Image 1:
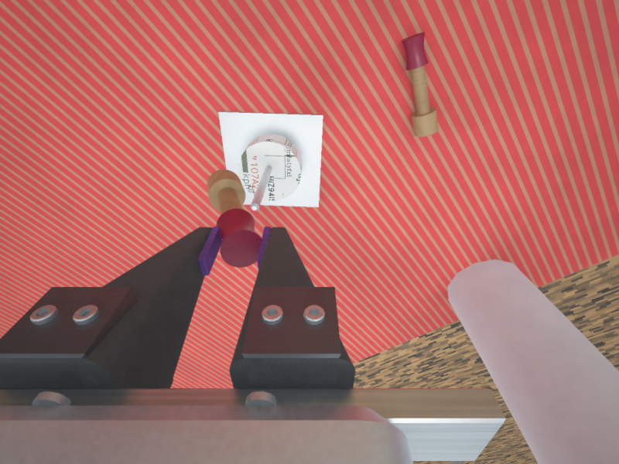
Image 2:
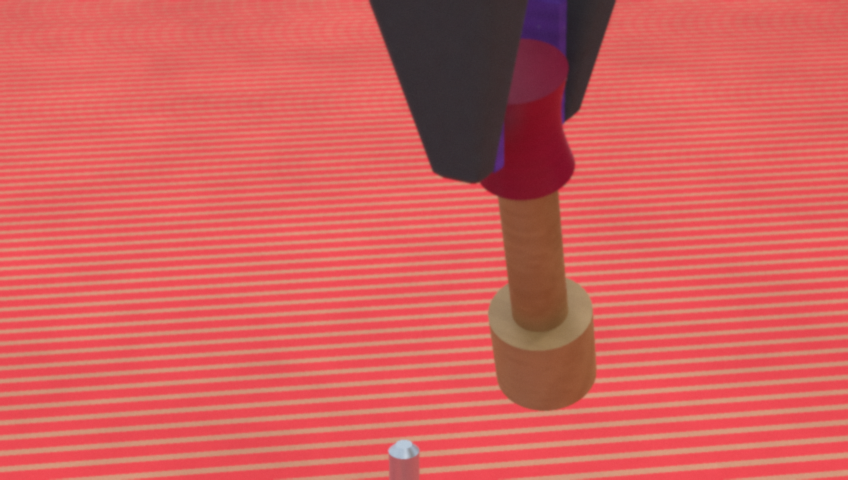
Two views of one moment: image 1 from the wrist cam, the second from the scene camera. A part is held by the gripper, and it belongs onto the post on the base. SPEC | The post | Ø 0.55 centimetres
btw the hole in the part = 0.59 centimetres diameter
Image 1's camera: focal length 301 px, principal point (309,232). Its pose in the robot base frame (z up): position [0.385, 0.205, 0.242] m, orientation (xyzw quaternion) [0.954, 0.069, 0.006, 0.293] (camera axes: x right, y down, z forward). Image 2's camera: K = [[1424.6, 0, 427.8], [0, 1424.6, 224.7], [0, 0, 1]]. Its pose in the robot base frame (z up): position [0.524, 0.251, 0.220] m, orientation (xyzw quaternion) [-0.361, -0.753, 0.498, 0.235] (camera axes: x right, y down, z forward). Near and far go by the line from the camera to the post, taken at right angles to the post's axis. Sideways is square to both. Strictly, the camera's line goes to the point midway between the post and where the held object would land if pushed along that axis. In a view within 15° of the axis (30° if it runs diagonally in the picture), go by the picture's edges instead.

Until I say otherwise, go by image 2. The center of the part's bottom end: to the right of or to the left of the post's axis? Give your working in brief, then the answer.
Leading end at (546,372), post at (403,444)
Gap along the axis ≈ 15.7 mm
Pushed straight on, it lands at (543,451)
Its miss has a component of 140.1 px to the right
Scale that way ≈ 5.73 px/mm
Offset = 140.1 / 5.73 = 24.5 mm
Answer: right
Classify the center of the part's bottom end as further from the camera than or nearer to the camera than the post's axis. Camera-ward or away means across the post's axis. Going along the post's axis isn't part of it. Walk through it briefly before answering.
Image 2: leading end at (546,372), post at (403,444)
Image 1: leading end at (224,185), post at (254,208)
Let g be the gap along the axis, d the offset away from image 2's camera, and s the offset to the right in image 2
s ≈ 24.5 mm
In image 2 it looks 11.6 mm out along the axis: 0.85 g + 0.53 d - 0.03 s = 11.6
In image 1 it looks -18.2 mm across the axis (right is positive): -0.61 d - 0.79 s = -18.2
Solving: g = 15.7 mm, d = -1.9 mm
Answer: nearer
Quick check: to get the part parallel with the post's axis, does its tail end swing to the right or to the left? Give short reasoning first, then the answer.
Leading end at (546,372)
50 mm back along its center line: (523,149)
If it were straight, that would be at (555,90)
The difference has a component of 35.7 px to the left
At about 6.65 px/mm, that's 35.7 / 6.65 = 5.4 mm
Its tail end leans asin(5.4 / 50) = 6° that way, so its leading end points to the right
Answer: right
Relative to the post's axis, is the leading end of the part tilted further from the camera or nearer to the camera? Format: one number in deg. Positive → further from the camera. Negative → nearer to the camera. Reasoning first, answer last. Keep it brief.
If it were straight, the part would be seen about 61° from end-on
It's seen about 40° from end-on
Its tail end leans 61 - 40 = 21° nearer to the camera, so its leading end points further from the camera
Answer: 21
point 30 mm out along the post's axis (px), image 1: (243,237)
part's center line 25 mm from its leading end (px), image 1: (229,204)
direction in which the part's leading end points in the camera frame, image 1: [-0.33, -0.46, 0.82]
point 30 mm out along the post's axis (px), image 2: (401,290)
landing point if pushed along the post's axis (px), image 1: (231,173)
